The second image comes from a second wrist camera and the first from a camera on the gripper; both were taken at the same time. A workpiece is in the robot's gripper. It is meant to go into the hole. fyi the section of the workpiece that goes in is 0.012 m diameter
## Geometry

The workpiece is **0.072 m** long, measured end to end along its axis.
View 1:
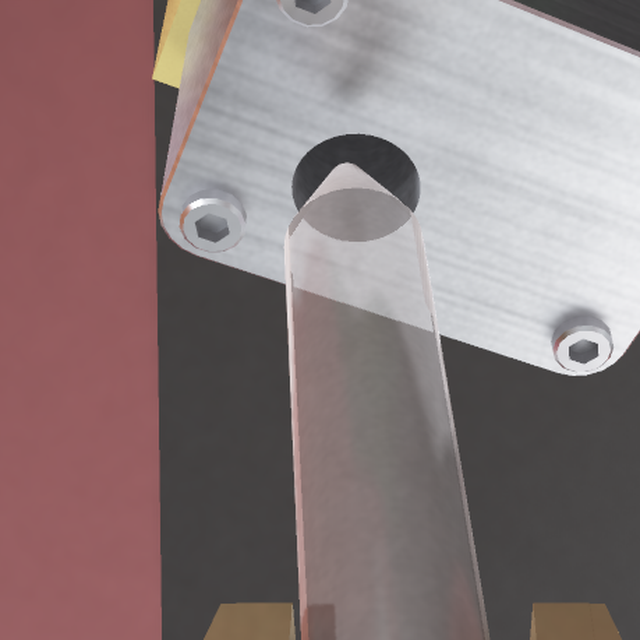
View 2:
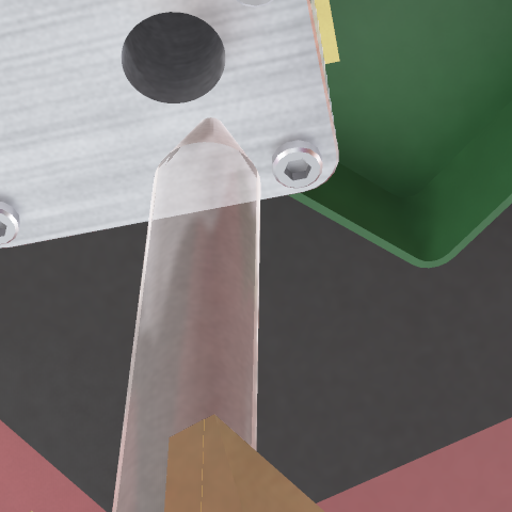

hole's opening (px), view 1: (356,189)
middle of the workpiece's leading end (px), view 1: (346,176)
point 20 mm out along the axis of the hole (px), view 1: (357,317)
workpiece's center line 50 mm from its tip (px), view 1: (390,598)
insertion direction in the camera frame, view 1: [-0.03, -0.66, 0.75]
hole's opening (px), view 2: (173,59)
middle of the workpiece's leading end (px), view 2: (211,127)
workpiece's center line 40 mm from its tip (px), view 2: (193,383)
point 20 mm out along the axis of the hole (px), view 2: (169,155)
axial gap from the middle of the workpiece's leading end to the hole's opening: 8 mm
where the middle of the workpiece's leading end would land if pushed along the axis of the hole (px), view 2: (210,92)
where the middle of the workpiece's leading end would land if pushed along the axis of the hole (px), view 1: (346,131)
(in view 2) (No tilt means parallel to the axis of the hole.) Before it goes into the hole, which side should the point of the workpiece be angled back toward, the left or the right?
It should be angled back toward the left.
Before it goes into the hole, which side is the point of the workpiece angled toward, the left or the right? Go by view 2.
It's angled toward the right.
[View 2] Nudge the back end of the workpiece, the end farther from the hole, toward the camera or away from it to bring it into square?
Toward the camera
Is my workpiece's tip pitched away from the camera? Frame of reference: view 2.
No.
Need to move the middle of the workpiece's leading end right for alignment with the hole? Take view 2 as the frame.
no
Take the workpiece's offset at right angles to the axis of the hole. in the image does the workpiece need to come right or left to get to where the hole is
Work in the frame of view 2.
left
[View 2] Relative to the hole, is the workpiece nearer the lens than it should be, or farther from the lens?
Farther
